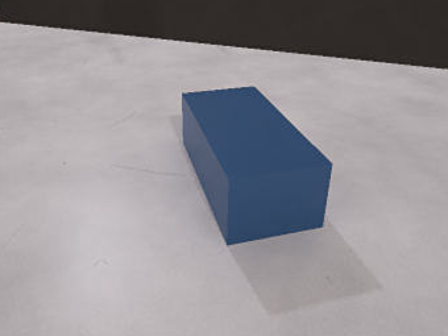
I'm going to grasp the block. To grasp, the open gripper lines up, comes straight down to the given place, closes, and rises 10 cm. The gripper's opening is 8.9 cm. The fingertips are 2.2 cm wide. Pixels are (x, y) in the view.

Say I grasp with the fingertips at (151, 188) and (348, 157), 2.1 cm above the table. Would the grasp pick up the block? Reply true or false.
true
